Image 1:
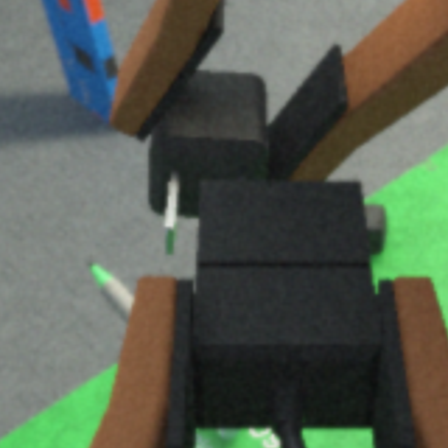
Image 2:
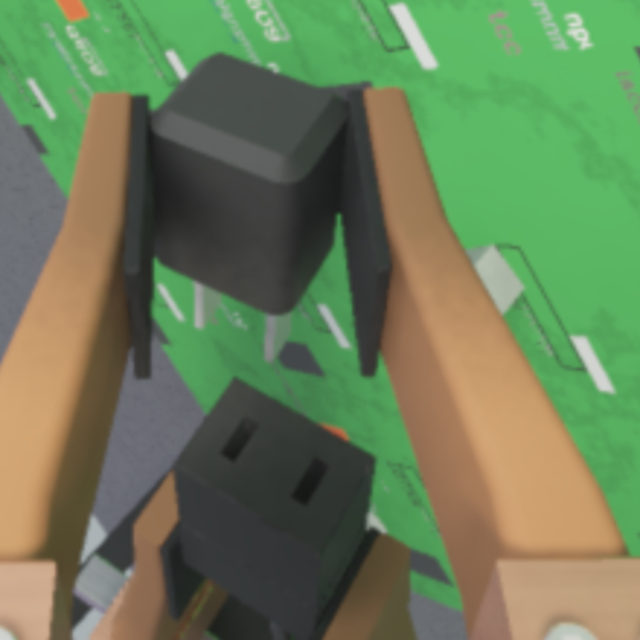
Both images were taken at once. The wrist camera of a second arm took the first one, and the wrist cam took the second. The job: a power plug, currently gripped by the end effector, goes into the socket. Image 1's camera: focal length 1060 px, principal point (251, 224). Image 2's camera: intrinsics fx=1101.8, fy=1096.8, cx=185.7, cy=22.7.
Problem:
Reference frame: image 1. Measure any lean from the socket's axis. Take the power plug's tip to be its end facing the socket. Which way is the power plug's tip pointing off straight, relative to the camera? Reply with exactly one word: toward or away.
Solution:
toward
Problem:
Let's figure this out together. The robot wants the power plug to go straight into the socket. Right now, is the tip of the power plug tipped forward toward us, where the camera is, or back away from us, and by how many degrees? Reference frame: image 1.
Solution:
Forward toward us, 4 degrees.
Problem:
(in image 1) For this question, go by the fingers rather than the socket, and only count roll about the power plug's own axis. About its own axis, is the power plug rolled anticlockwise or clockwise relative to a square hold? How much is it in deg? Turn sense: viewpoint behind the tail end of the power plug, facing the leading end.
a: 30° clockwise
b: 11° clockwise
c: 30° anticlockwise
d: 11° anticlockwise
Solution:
a
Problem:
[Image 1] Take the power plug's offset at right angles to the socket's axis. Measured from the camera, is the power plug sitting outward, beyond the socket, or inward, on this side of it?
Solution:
Outward
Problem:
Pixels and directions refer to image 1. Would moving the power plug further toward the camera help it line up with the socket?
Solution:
Yes
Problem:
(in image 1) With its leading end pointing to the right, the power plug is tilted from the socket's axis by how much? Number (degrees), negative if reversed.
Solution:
0
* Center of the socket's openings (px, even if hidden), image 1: (280, 222)
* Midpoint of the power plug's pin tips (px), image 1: (204, 244)
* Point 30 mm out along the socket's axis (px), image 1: (276, 118)
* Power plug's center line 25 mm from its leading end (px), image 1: (208, 168)
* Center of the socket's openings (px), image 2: (274, 459)
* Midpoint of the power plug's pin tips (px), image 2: (241, 331)
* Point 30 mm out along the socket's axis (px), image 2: (275, 354)
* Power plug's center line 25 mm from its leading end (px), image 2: (245, 228)
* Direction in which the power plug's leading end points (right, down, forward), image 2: [0.01, 0.79, 0.61]
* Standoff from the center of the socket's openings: 8.2 mm
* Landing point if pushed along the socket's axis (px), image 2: (242, 358)
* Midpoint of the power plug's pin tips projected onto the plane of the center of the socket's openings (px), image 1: (202, 275)
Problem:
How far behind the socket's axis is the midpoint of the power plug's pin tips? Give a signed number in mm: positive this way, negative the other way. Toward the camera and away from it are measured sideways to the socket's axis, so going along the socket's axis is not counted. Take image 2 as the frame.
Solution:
17.5
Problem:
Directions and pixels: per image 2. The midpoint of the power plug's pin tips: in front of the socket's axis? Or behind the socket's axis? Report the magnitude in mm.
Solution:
17.5 mm behind
